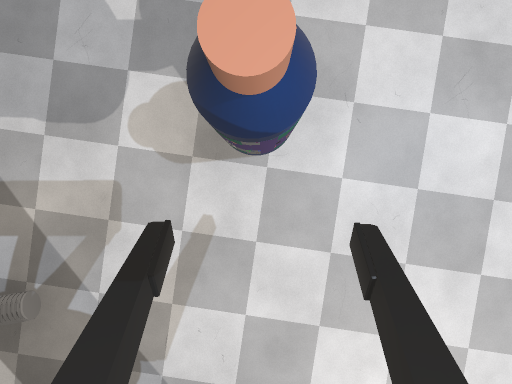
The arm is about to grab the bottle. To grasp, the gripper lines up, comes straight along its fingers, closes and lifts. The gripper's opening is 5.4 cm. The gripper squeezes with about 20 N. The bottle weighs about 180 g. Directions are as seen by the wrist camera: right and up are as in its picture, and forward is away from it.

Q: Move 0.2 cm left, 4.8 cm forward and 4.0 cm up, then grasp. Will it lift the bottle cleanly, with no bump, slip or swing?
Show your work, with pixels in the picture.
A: Open fingertips: (195, 127) and (317, 128)
Their height above the table: 8.9 cm
Way in: clear.
The fingers overlap it by 1.4 cm from their tips.
They meet a corner or a slope.
That's too steep for friction to hold.
Answer: No
